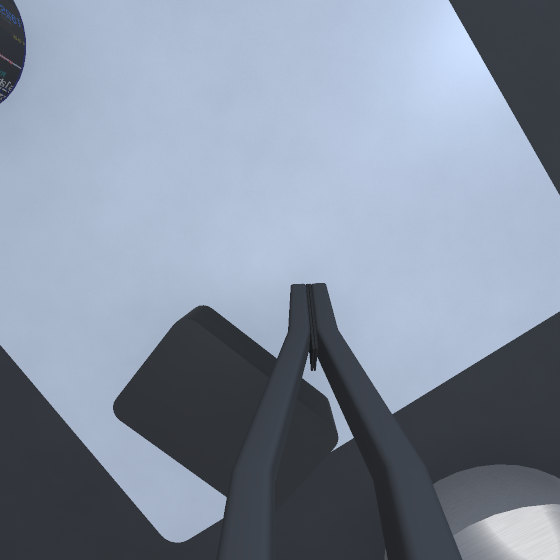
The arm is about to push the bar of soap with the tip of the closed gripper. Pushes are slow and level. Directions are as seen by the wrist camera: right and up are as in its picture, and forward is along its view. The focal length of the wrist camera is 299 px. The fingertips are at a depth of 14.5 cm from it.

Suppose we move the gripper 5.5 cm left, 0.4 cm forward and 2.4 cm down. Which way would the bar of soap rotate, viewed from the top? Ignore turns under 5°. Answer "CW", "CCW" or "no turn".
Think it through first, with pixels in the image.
The push goes from (307, 296) to (197, 344).
In the image, it goes mostly left.
The center of mass is at (231, 406). Projected to the push's height, it's at (233, 400).
The push's line passes above the center of mass.
Pushing left, above the center of mass, turns it counterclockwise.
Answer: CCW
